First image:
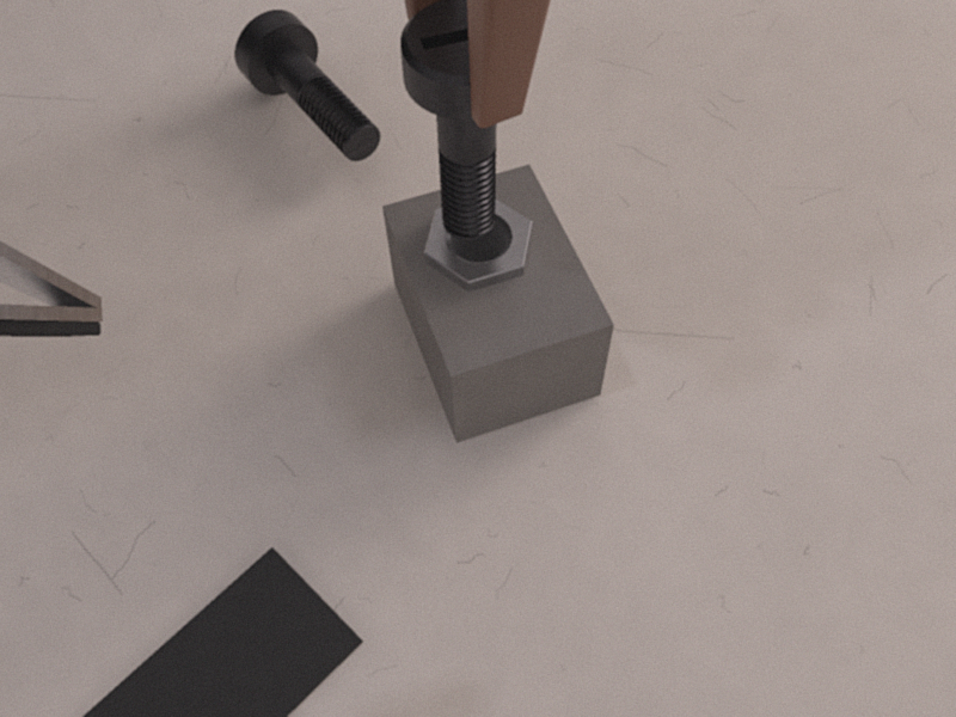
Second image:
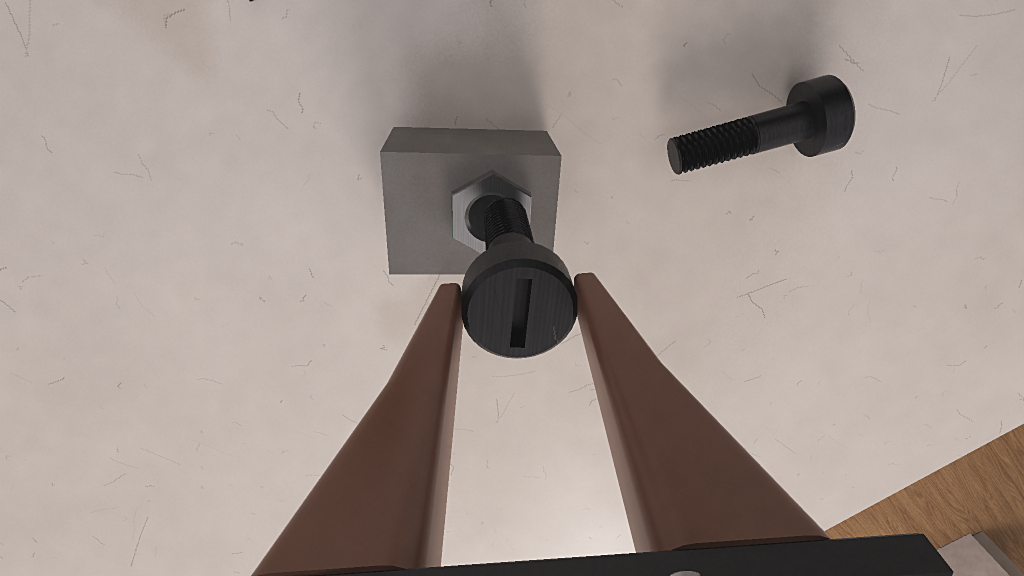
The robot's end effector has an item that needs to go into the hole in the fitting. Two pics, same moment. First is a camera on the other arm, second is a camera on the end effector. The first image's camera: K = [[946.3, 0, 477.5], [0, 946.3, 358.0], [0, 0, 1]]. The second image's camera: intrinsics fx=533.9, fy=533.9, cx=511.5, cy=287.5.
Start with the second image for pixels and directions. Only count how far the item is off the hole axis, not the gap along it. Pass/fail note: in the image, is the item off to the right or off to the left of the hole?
Off to the right
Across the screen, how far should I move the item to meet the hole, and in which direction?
5 mm to the left
